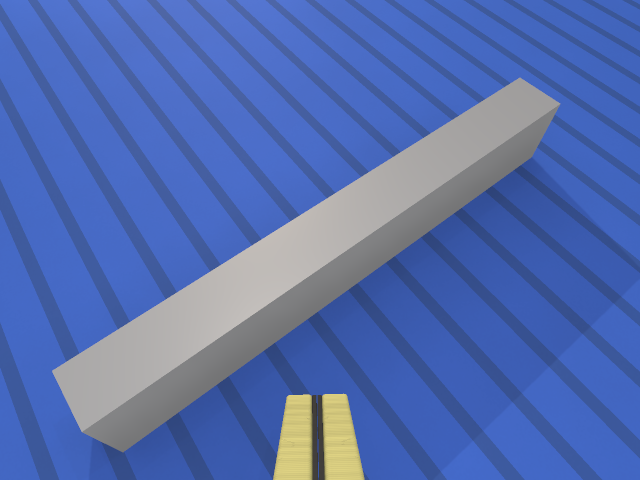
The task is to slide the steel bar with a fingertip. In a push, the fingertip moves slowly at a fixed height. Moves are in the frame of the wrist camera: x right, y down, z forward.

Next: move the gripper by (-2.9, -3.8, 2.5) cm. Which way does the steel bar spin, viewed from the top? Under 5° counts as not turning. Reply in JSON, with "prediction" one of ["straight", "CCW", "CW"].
{"prediction": "CW"}

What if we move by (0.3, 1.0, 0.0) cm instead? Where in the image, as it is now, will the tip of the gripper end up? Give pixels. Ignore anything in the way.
(327, 446)

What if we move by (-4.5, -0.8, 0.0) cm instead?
(151, 378)
